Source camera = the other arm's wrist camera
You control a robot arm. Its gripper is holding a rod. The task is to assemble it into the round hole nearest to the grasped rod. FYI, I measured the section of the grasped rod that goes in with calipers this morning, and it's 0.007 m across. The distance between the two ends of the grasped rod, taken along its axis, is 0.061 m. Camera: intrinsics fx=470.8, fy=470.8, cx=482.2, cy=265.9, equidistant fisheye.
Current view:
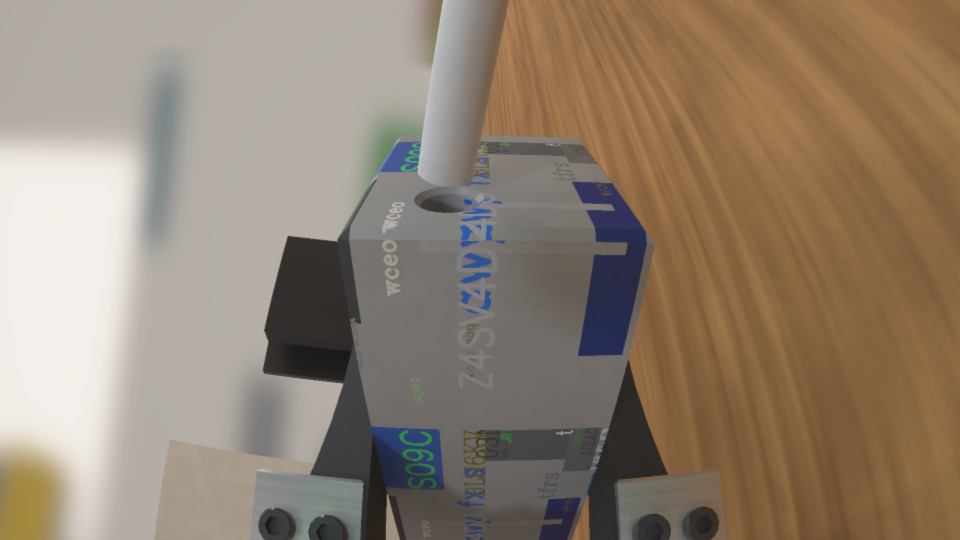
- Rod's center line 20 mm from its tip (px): (473, 14)

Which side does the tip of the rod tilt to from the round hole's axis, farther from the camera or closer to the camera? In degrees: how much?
Farther, 7 degrees
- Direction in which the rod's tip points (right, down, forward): [-0.18, 0.79, 0.59]
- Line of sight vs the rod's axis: 64 degrees

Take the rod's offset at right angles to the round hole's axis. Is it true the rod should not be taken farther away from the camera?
Yes

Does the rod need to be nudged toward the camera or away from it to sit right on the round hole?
Toward it

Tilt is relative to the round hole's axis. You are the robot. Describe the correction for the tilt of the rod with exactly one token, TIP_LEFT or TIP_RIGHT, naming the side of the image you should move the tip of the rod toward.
TIP_RIGHT

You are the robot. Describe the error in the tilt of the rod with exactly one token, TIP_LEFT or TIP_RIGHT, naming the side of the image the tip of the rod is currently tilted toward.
TIP_LEFT
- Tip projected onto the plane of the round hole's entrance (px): (445, 193)
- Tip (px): (445, 173)
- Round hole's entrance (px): (449, 198)
